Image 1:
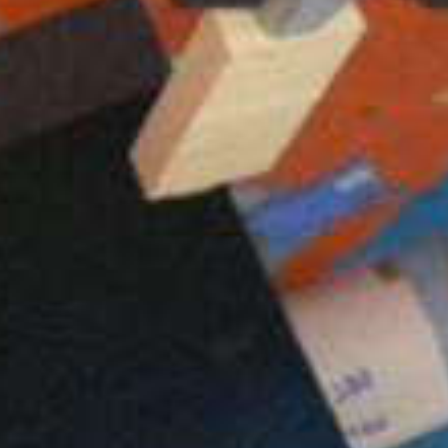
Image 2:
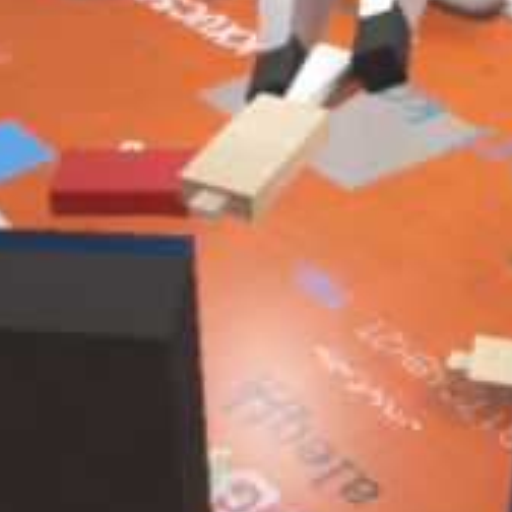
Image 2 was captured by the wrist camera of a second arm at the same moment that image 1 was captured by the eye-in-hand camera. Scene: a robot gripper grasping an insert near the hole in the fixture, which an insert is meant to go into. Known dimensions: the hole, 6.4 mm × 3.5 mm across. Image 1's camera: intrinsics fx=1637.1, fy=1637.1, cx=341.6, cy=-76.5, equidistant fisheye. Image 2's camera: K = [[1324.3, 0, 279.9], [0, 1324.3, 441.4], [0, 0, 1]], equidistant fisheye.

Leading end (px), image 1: (187, 182)
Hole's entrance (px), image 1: (230, 342)
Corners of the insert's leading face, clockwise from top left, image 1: (162, 177), (204, 168), (212, 187), (170, 197)
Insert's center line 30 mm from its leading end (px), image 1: (266, 53)
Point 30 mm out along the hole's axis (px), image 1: (212, 270)
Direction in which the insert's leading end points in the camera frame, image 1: [-0.35, 0.58, 0.73]
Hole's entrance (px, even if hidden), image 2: (144, 386)
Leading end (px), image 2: (201, 213)
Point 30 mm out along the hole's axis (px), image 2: (178, 272)
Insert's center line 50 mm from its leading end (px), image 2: (323, 84)
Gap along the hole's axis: 52.7 mm
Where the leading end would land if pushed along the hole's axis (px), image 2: (145, 400)
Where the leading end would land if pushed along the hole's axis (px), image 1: (222, 326)
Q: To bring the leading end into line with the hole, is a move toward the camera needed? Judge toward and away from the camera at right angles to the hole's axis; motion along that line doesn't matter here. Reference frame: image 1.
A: Yes
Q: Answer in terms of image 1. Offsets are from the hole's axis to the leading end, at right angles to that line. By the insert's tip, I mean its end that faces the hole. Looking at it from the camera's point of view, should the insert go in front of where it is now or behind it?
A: front
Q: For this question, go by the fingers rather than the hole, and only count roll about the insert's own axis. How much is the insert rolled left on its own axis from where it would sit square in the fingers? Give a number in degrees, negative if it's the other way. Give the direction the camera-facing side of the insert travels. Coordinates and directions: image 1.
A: -25
